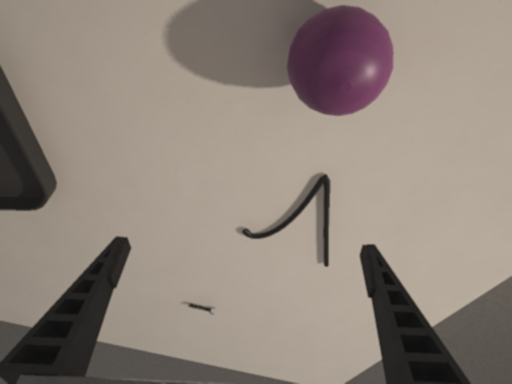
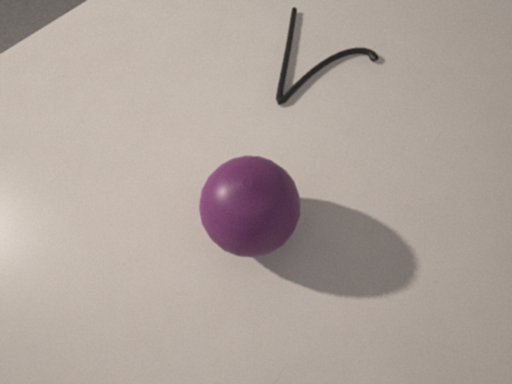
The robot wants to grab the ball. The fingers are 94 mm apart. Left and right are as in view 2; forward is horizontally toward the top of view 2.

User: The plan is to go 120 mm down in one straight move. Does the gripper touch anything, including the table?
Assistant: Yes
